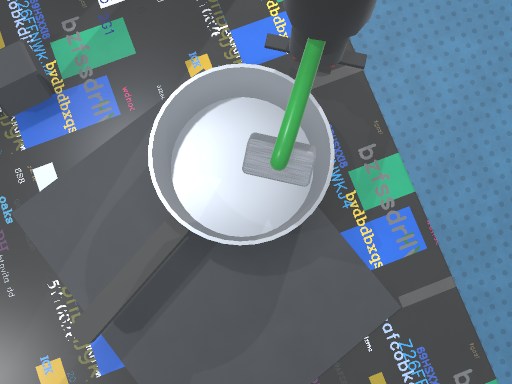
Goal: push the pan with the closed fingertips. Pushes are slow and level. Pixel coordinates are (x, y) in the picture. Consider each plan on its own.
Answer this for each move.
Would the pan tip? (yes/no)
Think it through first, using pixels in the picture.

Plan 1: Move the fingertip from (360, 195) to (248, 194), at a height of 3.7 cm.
Center of mass: (236, 167)
The push is 3.7 cm up, and the edge of the base is 6.9 cm past the center of mass.
Tipping takes table friction over about 1.9, and most tables have less.
Answer: no

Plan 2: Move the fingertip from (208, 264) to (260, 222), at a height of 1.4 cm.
Center of mass: (236, 167)
The push is 1.4 cm up, and the edge of the base is 8.1 cm past the center of mass.
Tipping takes table friction over about 5.8, and most tables have less.
Answer: no
